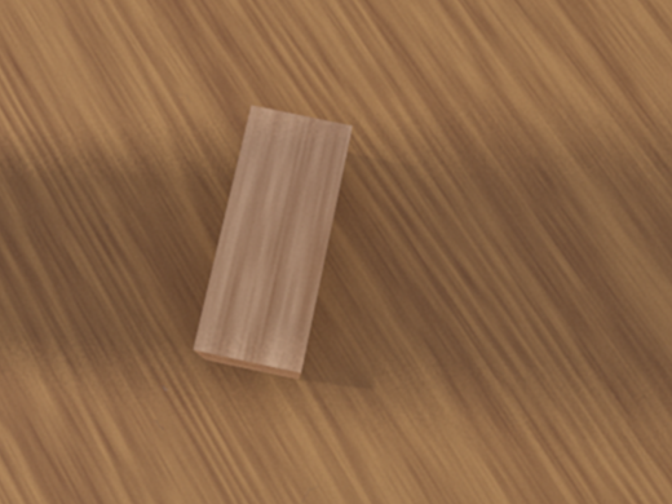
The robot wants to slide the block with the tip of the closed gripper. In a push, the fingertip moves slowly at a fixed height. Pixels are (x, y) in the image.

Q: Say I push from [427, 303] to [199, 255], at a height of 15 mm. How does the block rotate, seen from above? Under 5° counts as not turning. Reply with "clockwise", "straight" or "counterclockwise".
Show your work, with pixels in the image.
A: In the image, it goes mostly left.
The center of mass is at [275, 247].
The push's line passes below the center of mass.
Pushing left, below the center of mass, turns it clockwise.
Answer: clockwise
